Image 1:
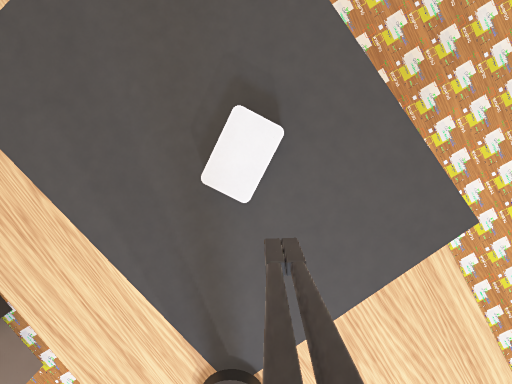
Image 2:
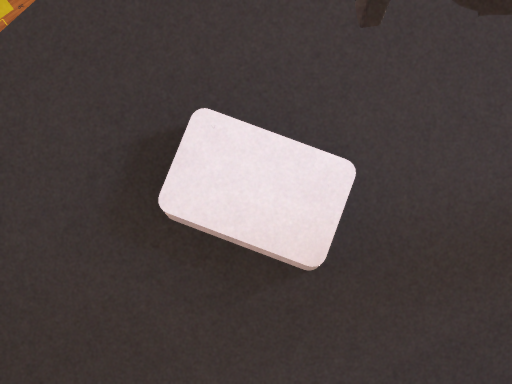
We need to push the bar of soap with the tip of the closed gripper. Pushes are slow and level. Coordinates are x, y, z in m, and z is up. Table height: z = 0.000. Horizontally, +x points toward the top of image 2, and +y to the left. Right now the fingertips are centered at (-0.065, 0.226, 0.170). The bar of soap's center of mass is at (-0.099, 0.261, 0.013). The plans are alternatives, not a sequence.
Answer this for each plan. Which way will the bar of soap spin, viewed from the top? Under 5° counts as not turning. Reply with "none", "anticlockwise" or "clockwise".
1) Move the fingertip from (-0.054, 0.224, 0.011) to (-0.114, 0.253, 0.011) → clockwise
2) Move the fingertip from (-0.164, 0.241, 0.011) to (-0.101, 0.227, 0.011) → anticlockwise
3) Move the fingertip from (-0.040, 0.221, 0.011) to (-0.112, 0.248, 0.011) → clockwise
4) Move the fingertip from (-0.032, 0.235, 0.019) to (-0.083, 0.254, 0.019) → none
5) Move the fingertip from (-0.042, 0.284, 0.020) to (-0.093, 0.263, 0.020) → anticlockwise
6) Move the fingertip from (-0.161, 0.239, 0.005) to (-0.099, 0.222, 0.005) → anticlockwise
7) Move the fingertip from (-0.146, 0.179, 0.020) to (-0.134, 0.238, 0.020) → clockwise
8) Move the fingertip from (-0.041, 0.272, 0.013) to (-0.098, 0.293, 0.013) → anticlockwise
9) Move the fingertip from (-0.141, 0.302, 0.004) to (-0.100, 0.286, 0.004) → clockwise
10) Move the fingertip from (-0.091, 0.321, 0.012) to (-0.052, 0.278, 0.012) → clockwise
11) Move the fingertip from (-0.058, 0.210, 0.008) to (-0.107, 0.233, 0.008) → clockwise
